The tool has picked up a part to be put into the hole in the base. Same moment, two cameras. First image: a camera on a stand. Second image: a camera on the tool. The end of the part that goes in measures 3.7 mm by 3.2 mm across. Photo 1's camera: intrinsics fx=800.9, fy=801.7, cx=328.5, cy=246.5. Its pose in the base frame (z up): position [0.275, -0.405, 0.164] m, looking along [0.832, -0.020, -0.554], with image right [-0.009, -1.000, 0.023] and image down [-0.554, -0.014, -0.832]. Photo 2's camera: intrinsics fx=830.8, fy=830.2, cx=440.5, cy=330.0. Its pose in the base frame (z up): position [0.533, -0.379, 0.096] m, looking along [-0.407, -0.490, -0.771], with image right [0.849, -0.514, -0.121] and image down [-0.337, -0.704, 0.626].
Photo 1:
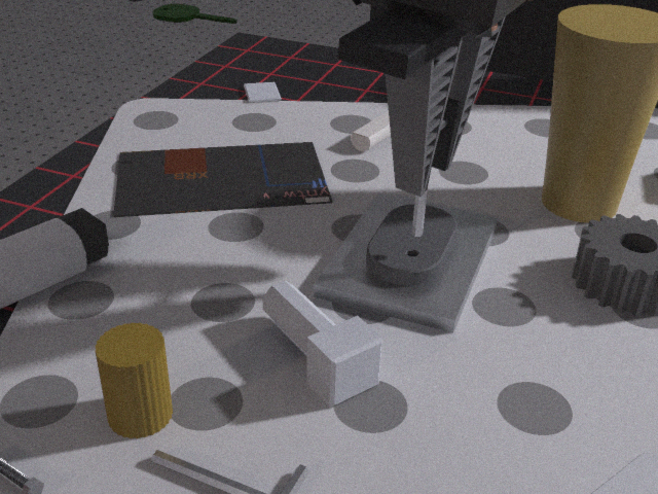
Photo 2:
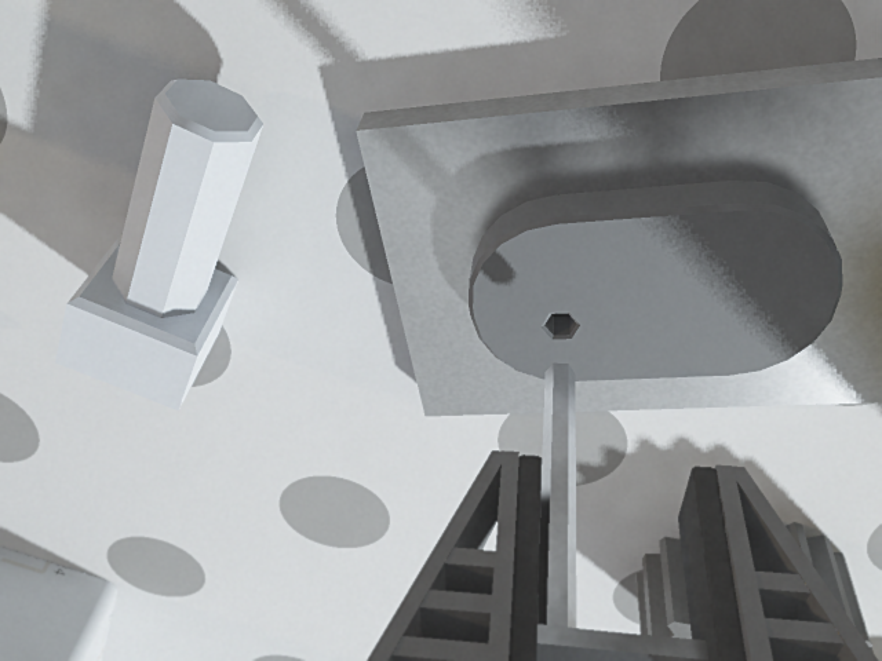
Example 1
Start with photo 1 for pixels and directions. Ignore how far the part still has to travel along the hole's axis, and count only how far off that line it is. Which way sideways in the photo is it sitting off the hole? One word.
right
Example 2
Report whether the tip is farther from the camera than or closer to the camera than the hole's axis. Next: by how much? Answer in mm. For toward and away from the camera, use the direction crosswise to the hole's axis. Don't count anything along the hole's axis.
0 mm
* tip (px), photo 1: [417, 234]
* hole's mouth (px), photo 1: [412, 252]
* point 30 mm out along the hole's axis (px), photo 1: [419, 175]
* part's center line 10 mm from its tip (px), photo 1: [419, 209]
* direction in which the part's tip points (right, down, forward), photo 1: [-0.02, 0.83, 0.55]
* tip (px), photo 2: [560, 371]
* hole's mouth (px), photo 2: [560, 326]
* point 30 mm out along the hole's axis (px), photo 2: [557, 508]
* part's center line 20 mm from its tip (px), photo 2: [558, 498]
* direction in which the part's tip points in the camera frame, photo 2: [0.12, -0.63, 0.77]
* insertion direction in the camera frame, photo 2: [0.12, -0.63, 0.77]
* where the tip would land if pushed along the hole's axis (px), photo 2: [560, 332]
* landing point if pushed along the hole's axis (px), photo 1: [415, 253]
